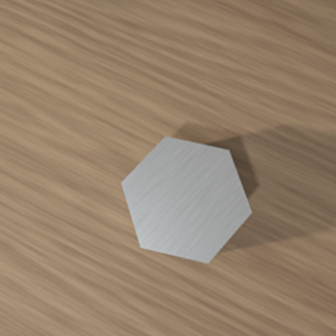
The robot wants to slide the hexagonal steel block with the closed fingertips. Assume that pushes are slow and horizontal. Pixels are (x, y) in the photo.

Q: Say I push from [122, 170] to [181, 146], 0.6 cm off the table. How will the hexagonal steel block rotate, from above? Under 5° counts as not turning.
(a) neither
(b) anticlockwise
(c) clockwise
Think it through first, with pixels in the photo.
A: In the photo, it goes mostly right.
The center of mass is at [181, 201].
The push's line passes above the center of mass.
Pushing right, above the center of mass, turns it clockwise.
Answer: c
